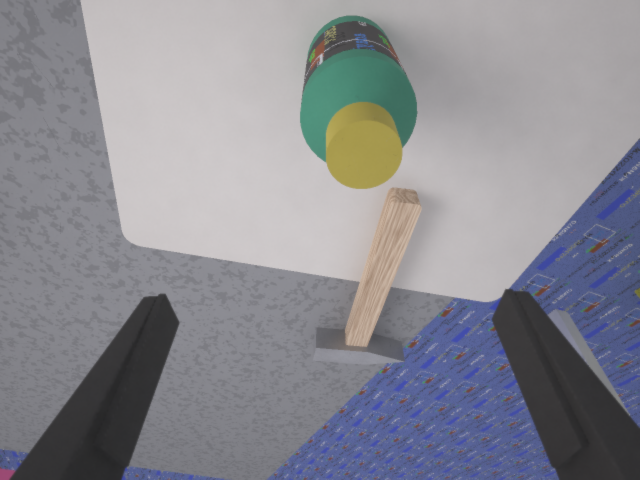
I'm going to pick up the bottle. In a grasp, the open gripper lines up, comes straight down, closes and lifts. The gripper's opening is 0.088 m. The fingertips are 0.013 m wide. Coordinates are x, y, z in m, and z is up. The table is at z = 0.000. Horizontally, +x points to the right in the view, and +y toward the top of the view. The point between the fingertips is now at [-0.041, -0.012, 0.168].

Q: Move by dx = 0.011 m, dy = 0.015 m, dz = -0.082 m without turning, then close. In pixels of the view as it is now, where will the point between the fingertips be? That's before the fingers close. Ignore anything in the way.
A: [357, 123]

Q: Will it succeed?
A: Yes
